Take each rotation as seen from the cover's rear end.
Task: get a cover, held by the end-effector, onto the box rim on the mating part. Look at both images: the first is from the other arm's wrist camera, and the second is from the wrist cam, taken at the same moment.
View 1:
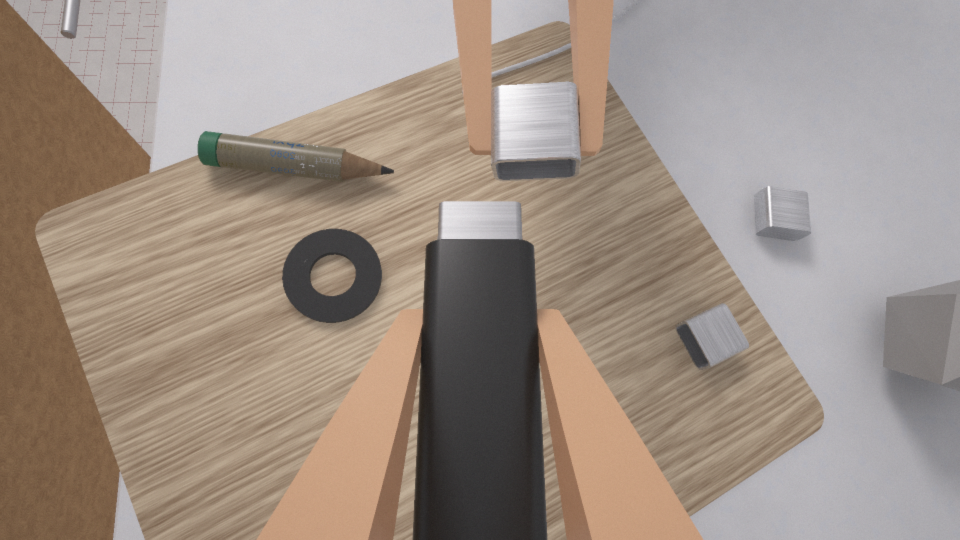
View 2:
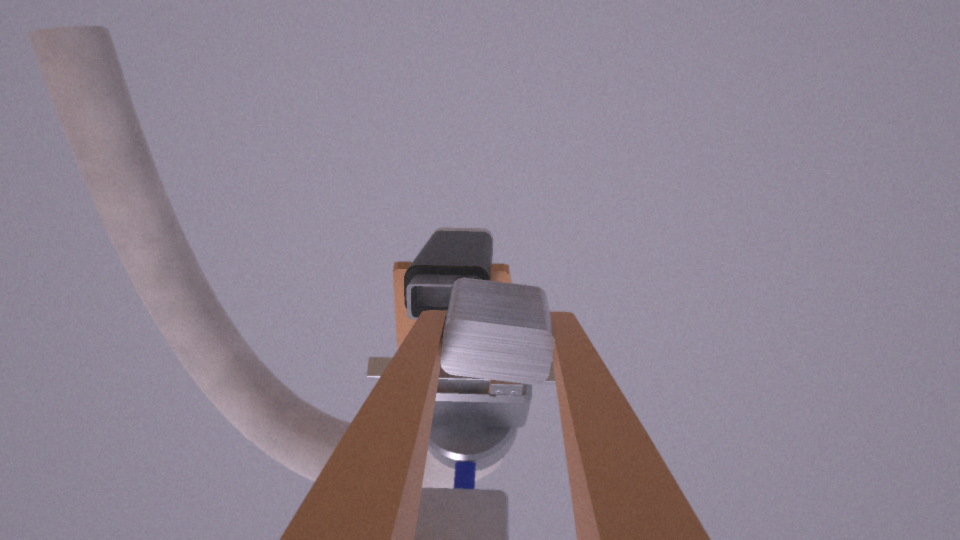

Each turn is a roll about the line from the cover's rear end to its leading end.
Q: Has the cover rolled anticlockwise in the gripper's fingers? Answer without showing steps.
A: No
